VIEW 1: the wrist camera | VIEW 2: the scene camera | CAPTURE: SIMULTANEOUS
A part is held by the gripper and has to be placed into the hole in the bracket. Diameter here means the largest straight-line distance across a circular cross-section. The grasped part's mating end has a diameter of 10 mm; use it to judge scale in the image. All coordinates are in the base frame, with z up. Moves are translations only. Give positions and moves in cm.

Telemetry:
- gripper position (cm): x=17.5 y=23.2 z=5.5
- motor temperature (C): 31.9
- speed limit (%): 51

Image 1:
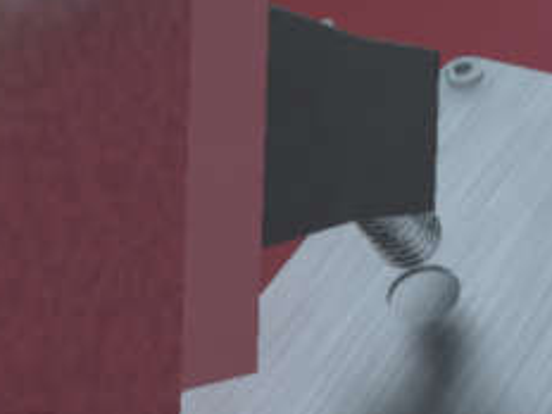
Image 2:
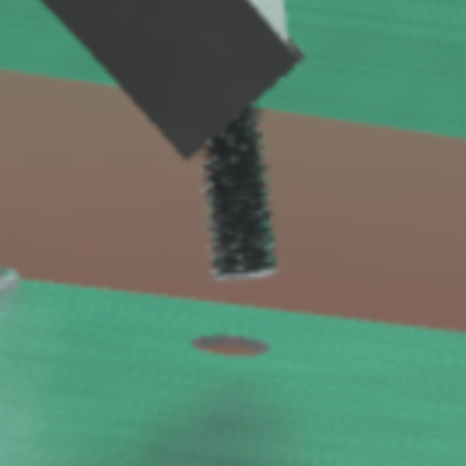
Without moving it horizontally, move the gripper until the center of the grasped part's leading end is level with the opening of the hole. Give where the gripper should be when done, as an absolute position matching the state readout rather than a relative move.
x=17.5 y=23.2 z=4.5
